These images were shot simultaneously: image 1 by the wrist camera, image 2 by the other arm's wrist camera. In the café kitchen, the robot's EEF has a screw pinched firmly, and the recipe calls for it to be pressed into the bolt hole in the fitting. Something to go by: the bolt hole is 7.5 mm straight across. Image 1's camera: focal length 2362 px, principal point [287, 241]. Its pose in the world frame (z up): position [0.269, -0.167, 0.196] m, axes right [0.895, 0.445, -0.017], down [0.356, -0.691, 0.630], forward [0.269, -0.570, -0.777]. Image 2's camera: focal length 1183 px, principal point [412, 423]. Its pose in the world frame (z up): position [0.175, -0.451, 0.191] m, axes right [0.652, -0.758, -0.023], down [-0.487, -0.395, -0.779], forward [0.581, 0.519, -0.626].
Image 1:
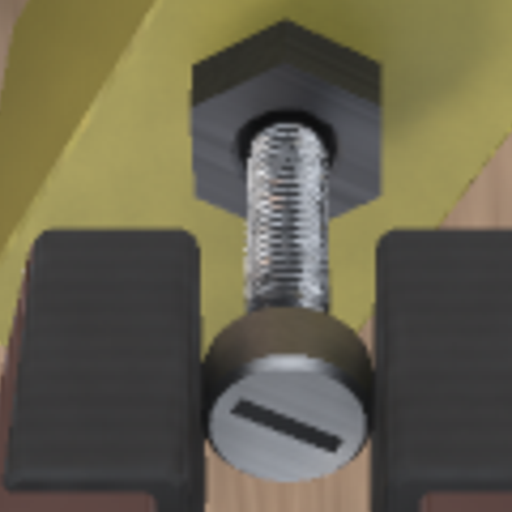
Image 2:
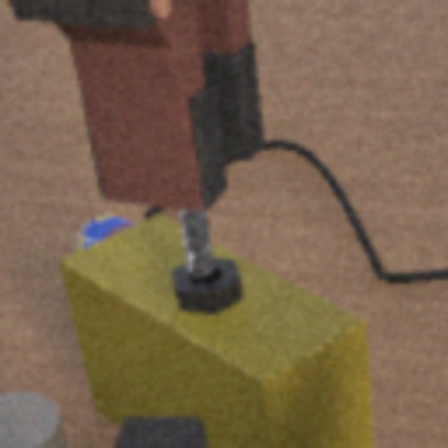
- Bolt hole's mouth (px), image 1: [287, 153]
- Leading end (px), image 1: [287, 153]
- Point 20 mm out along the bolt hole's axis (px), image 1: [282, 326]
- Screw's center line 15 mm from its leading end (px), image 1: [287, 281]
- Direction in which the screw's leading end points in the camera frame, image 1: [0.00, -0.63, 0.78]
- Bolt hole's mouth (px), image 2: [205, 274]
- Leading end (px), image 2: [201, 268]
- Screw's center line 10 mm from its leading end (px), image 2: [195, 228]
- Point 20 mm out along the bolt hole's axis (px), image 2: [193, 193]
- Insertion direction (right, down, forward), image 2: [0.02, 0.78, 0.63]
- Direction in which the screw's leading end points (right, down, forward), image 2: [0.02, 0.79, 0.61]
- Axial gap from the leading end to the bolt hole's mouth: 1.3 mm
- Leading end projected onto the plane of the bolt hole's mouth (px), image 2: [202, 273]
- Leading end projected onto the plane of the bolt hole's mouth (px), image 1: [287, 143]

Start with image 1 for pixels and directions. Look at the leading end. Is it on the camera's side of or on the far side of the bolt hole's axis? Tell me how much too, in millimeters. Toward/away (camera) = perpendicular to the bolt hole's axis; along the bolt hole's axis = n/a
1.0 mm to the camera's side

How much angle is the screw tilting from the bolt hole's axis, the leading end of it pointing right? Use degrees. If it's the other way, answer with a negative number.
-1

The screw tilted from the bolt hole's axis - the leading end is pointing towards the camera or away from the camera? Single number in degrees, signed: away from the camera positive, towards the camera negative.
0
